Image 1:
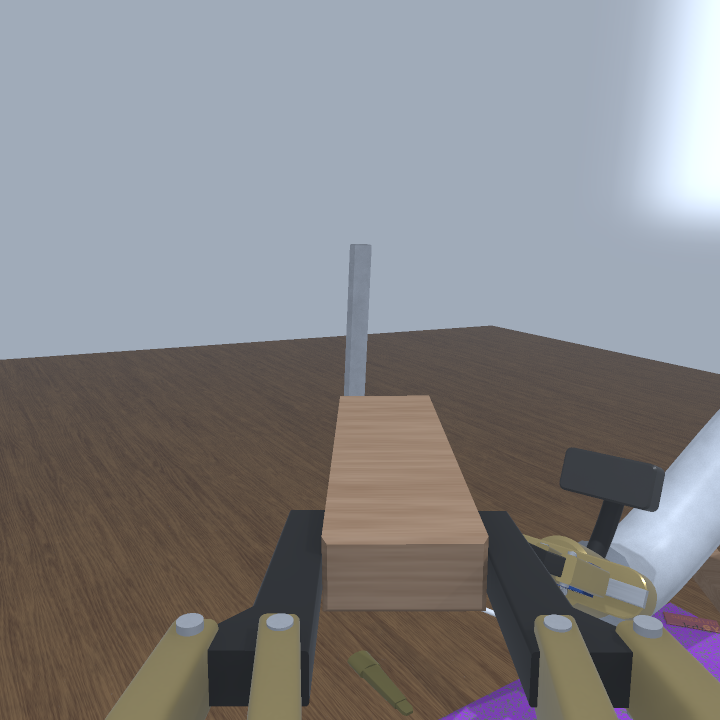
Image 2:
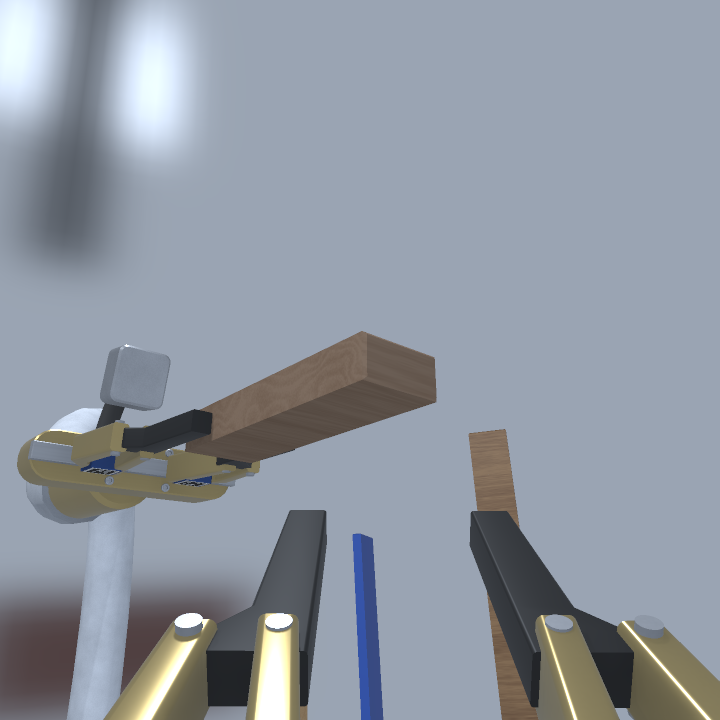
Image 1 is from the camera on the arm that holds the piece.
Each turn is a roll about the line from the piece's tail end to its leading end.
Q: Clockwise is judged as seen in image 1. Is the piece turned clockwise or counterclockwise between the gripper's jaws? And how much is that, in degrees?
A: 0°

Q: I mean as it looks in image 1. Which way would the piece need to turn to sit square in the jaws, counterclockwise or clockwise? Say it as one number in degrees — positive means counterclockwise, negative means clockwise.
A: 0
